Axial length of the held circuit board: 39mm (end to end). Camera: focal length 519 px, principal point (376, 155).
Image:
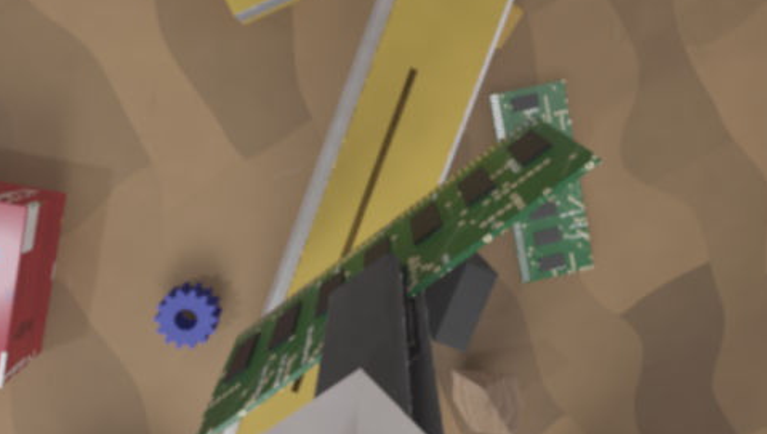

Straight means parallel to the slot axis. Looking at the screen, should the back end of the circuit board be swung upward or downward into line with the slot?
upward
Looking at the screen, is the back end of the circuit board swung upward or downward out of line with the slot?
downward
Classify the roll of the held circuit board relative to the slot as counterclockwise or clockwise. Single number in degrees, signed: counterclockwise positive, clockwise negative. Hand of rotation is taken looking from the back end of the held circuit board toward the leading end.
-30
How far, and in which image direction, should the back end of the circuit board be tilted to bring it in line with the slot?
5° to the right
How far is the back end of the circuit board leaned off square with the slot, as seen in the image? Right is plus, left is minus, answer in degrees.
-5°
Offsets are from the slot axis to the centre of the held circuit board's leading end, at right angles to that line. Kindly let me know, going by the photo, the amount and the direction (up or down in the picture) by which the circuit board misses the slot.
Up, 3.2 mm
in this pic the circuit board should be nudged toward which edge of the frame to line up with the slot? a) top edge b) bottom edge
b
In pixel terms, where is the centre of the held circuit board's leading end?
(378, 233)
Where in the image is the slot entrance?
(352, 234)
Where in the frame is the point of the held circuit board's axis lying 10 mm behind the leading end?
(378, 250)
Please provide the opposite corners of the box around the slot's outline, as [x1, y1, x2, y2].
[292, 73, 416, 387]
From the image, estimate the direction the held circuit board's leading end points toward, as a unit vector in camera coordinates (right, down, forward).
[0.00, -0.26, 0.97]
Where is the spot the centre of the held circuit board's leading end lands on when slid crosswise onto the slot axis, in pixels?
(354, 246)
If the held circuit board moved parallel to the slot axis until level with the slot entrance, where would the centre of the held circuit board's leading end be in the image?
(374, 222)
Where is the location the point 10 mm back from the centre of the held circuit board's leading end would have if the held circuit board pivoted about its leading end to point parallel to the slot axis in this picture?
(382, 243)
